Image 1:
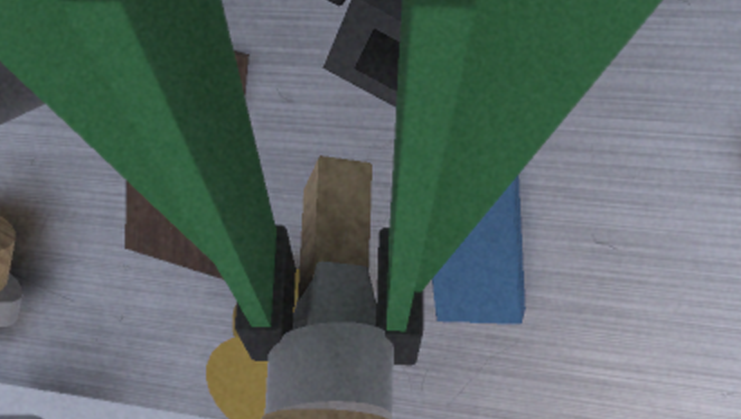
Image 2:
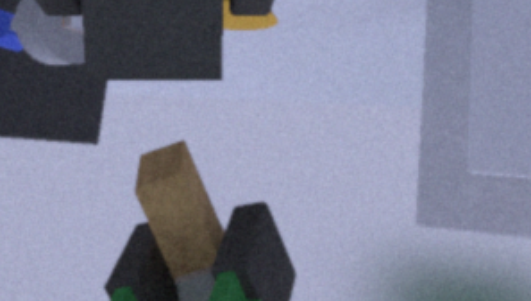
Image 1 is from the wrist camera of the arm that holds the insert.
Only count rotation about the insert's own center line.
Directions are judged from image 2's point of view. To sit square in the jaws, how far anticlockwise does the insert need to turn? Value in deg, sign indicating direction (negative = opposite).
-15.0

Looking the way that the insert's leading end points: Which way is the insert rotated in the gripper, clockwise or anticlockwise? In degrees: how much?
Clockwise, 15.0 degrees

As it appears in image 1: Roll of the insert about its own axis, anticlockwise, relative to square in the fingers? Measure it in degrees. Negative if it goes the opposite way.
-15.0

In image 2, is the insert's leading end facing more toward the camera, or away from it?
Toward

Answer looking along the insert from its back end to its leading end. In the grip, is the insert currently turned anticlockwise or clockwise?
Clockwise
